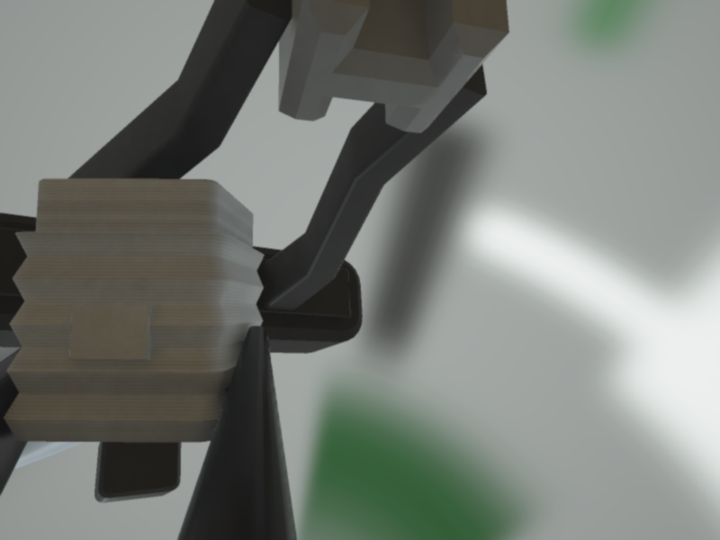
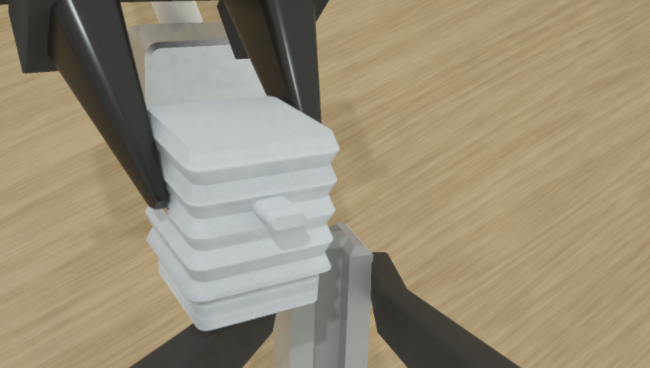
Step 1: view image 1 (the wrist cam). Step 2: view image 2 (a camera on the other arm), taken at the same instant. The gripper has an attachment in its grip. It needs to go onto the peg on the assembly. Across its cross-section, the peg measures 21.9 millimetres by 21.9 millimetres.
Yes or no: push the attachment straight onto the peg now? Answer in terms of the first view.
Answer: No. Swing the attachment's back end 6.3 degrees toward the viewer, pivoting on its leading end. Roll it 15.8 degrees clockwise, as seen from its back end. Shift the attachment 30 mm to the right and 33 mm toward the viewer. Then slide it straight on.
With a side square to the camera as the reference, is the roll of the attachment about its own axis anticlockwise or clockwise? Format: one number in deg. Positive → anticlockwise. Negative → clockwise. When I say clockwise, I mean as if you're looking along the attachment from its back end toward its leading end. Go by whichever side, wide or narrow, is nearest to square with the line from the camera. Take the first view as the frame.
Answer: 22.8
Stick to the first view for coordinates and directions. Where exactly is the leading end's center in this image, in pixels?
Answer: (161, 199)
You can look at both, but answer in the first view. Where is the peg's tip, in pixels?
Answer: (379, 91)
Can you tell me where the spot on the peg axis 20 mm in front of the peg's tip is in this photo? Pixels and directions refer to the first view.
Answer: (385, 254)
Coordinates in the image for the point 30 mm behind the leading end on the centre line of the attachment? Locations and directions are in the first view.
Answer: (154, 377)
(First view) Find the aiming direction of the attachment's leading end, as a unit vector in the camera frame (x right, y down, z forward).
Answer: [0.00, -1.00, 0.08]
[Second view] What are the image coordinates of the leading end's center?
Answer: (236, 285)
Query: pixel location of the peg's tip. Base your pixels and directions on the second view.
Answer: (322, 235)
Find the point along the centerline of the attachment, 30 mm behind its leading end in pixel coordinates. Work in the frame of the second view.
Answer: (237, 153)
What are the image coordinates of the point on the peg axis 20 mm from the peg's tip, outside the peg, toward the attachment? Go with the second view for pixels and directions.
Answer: (324, 164)
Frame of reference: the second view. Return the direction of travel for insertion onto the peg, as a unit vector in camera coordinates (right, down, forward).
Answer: [-0.03, 0.96, 0.29]
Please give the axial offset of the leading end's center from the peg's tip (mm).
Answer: 4 mm
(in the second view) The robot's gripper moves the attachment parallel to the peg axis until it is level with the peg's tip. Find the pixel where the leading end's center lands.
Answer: (236, 301)
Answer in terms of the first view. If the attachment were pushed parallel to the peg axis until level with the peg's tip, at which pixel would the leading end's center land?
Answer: (162, 178)
